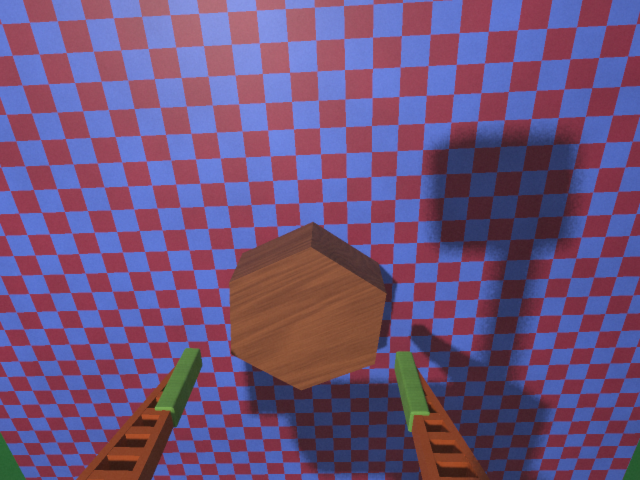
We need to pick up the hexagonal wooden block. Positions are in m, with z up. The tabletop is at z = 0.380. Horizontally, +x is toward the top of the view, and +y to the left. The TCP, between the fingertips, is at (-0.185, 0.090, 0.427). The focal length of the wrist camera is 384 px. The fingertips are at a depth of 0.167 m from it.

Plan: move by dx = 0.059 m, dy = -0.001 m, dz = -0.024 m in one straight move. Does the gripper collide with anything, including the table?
No.

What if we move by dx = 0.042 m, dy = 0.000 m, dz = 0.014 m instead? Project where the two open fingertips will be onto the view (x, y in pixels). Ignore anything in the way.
(175, 292) and (410, 295)

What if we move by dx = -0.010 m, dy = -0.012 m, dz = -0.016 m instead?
(239, 350) and (413, 353)

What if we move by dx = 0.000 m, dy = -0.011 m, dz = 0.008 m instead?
(221, 370) and (424, 374)
